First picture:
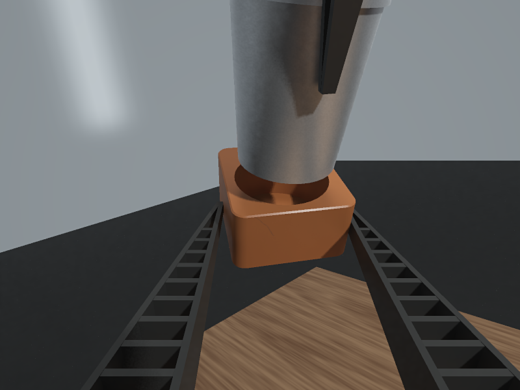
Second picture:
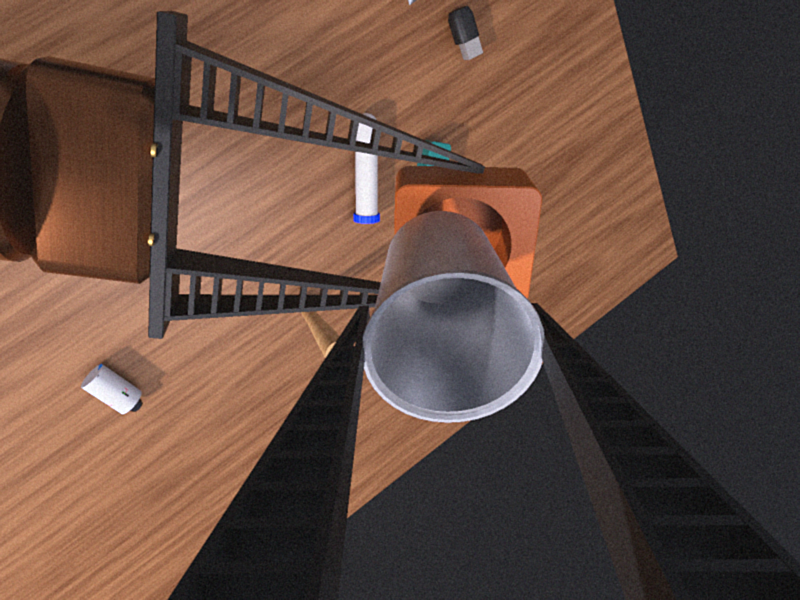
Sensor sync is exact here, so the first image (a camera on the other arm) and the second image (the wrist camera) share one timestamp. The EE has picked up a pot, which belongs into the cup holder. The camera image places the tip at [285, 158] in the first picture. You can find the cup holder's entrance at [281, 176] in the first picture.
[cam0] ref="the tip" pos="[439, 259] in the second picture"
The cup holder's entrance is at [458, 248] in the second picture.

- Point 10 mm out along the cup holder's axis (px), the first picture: [283, 157]
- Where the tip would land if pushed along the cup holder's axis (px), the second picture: [437, 245]
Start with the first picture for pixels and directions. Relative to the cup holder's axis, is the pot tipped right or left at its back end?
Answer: Right
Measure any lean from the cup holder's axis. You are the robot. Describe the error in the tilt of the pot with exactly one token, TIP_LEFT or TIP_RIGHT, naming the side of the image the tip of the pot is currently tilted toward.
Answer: TIP_LEFT
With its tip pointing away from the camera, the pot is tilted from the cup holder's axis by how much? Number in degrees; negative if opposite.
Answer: -1
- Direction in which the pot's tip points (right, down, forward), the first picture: [-0.07, 0.82, 0.56]
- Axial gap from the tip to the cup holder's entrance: 14.5 mm
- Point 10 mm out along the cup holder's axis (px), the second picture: [460, 258]
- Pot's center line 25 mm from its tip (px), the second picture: [444, 292]
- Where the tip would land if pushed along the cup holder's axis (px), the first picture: [283, 187]
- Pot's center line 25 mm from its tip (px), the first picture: [293, 98]
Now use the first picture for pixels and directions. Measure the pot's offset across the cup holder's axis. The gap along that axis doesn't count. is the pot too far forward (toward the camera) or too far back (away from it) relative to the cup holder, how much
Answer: too far forward, 8.7 mm
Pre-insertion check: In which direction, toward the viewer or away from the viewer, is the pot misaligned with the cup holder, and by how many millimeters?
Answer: Toward the viewer, 8.7 mm
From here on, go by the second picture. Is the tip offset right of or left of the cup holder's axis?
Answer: Left
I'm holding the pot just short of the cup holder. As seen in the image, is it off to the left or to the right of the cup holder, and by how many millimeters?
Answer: To the left, 8.1 mm
